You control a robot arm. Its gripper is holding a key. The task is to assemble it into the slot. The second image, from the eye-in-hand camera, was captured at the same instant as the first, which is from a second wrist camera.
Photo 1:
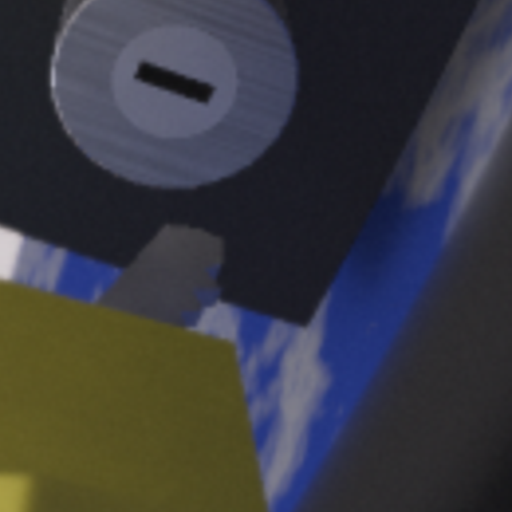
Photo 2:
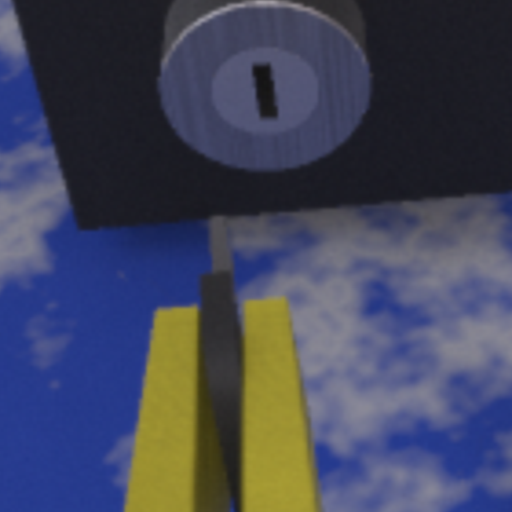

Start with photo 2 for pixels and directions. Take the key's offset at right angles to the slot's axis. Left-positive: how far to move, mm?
-5.5 mm

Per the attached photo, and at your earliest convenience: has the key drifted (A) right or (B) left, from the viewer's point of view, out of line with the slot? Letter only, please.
B

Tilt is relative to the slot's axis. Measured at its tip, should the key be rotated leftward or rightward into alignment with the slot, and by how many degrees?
Rightward, 2.8°

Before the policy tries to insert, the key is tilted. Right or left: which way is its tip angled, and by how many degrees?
Left, 2.8 degrees

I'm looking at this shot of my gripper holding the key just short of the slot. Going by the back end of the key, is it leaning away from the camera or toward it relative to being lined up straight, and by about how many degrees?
Toward the camera, 19.9°

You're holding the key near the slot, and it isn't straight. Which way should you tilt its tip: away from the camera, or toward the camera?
toward

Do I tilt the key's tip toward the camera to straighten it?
Yes.

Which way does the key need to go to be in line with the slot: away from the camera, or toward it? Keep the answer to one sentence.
It needs to go toward the camera.

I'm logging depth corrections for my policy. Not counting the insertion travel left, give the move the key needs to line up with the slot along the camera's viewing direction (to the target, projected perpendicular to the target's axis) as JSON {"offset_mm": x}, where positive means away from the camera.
{"offset_mm": -7.2}

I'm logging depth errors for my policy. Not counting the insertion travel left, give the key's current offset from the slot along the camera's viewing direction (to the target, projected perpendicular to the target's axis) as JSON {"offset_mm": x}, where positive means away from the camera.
{"offset_mm": 7.2}
